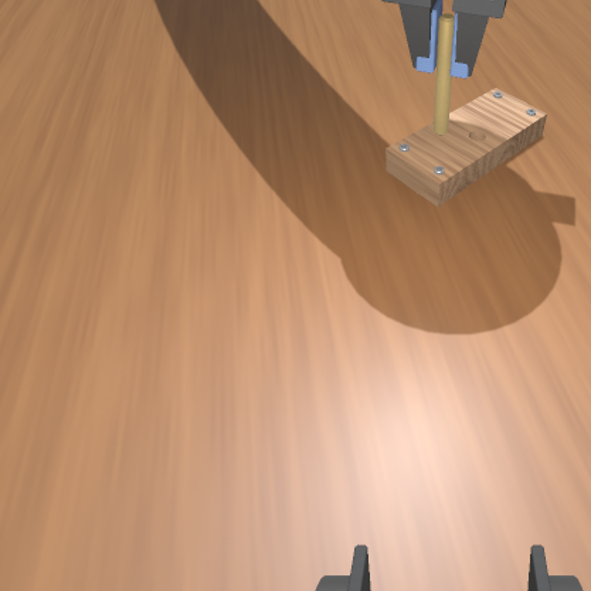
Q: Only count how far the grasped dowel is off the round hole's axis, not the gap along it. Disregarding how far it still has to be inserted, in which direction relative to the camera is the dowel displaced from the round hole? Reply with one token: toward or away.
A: toward
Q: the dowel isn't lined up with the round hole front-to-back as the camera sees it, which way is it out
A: forward, toward the camera
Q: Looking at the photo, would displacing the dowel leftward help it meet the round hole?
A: No
